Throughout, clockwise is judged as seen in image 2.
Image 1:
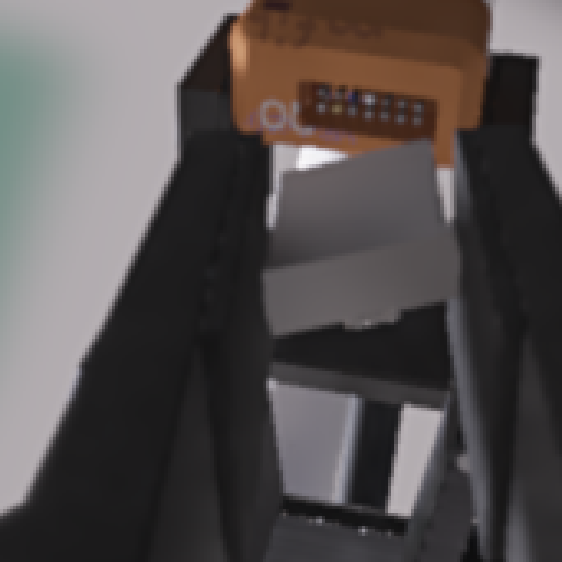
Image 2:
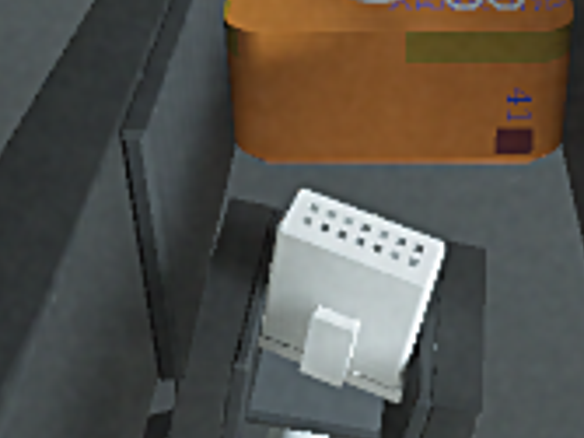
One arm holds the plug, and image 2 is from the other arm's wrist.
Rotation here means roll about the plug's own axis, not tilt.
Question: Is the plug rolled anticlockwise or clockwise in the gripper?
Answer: Clockwise
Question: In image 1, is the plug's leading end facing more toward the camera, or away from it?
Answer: Away
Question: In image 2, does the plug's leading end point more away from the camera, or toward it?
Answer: Toward
